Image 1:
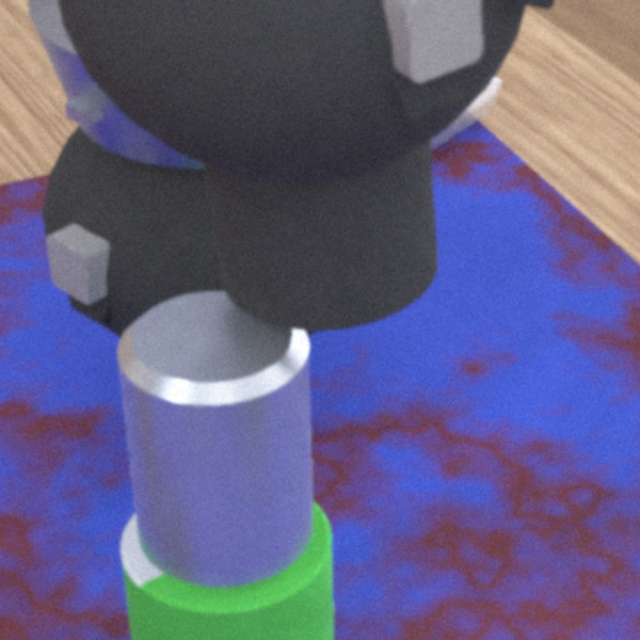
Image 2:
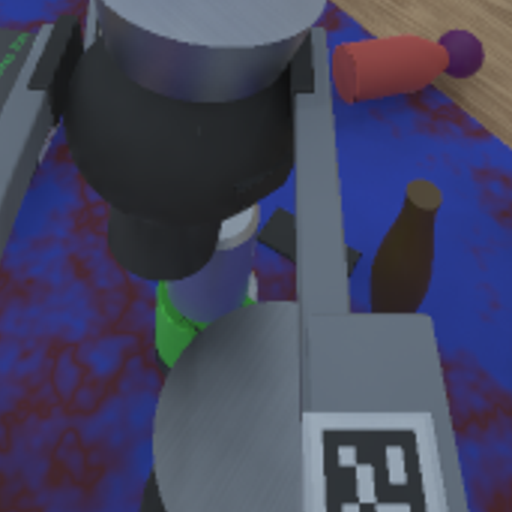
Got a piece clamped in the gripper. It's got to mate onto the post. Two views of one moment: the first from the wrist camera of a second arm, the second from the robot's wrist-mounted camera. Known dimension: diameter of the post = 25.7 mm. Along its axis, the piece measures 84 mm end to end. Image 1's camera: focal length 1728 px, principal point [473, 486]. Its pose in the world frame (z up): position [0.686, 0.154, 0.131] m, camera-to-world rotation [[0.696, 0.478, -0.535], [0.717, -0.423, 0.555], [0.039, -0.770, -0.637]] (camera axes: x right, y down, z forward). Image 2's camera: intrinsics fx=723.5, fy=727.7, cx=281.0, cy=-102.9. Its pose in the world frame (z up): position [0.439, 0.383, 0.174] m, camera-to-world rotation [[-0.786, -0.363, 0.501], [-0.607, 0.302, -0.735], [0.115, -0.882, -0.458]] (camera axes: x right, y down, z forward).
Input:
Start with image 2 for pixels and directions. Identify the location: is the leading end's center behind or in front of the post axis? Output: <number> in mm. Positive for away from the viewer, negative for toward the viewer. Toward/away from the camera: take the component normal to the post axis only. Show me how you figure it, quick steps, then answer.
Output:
Image 2: leading end at [163, 231], post at [216, 206]
Image 1: leading end at [330, 269], post at [212, 335]
Let g be the gap along the axis, d the offset away from image 2's camera, and s the offset to the right in image 2
s ≈ -14.1 mm
In image 2 it looks -7.4 mm out along the axis: 0.63 g + 0.77 d + 0.04 s = -7.4
In image 1 it looks 8.3 mm out along the axis: 0.82 g - 0.55 d + 0.14 s = 8.3
Solving: g = 4.2 mm, d = -12.4 mm
Final answer: -12.4

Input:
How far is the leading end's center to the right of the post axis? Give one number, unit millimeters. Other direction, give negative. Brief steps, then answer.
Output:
Leading end at [163, 231], post at [216, 206]
Gap along the axis ≈ 4.2 mm
Pushed straight on, it lands at [162, 242]
Its miss has a component of 50.1 px to the left
Scale that way ≈ 3.55 px/mm
Offset = 50.1 / 3.55 = 14.1 mm
Final answer: -14.1

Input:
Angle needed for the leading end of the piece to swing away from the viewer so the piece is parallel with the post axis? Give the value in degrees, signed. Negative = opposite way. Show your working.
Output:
Leading end at [163, 231]
50 mm back along its center line: [189, 88]
If it were straight, that would be at [172, 91]
The difference has a component of 4.6 px away from the viewer
At about 2.93 px/mm, that's 4.6 / 2.93 = 1.6 mm
Its top leans asin(1.6 / 50) = 2° that way, so its leading end points toward the viewer
Final answer: 2

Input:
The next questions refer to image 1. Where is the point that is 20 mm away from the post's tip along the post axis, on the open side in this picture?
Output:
[203, 206]

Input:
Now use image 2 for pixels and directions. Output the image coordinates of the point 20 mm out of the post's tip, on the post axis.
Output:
[221, 156]

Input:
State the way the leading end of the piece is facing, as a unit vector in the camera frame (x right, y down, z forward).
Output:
[-0.19, 0.89, 0.42]

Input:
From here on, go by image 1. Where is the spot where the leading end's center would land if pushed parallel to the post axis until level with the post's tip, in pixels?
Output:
[331, 294]

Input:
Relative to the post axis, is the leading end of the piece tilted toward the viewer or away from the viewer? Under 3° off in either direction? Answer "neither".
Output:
neither
